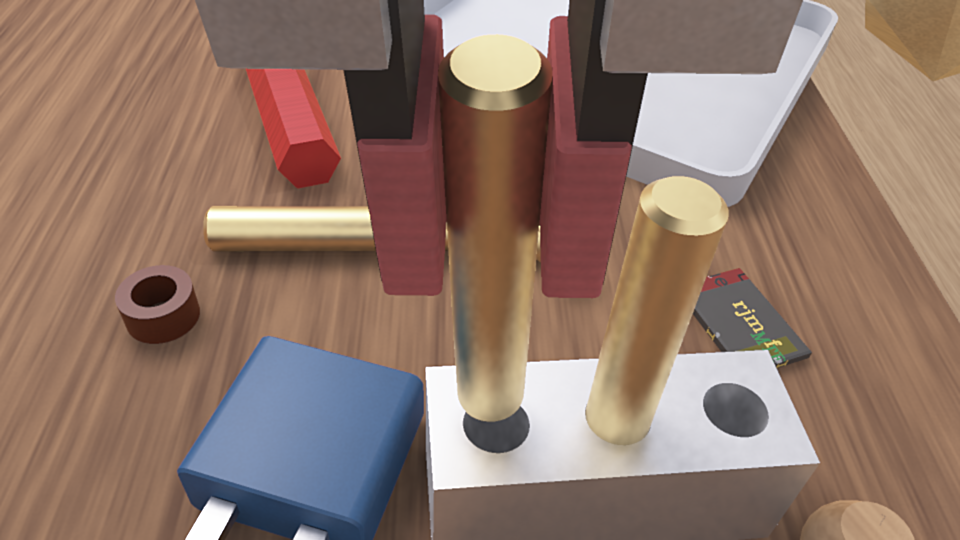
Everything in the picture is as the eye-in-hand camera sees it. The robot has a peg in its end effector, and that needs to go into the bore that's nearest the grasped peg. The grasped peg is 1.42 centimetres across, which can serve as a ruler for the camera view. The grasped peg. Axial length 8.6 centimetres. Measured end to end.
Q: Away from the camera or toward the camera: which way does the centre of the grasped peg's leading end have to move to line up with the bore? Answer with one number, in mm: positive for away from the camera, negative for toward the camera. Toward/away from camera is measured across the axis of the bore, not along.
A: -3.4

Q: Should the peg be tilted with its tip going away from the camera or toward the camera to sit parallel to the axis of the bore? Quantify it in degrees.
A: toward, 8°

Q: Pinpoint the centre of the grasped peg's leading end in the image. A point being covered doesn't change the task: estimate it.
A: (490, 394)

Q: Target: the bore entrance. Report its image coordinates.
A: (496, 423)

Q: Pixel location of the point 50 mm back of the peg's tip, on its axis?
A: (492, 245)

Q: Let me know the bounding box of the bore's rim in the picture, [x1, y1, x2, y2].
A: [462, 395, 529, 453]

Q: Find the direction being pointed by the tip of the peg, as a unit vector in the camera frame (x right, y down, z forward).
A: [0.00, 0.60, 0.80]

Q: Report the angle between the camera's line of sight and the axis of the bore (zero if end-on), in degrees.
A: 33°

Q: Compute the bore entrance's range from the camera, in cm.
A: 16.7 cm

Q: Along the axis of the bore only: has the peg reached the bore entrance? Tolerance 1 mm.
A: no

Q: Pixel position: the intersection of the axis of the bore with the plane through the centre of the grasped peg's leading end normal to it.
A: (498, 408)

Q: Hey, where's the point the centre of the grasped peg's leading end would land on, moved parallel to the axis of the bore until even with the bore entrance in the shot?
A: (489, 409)
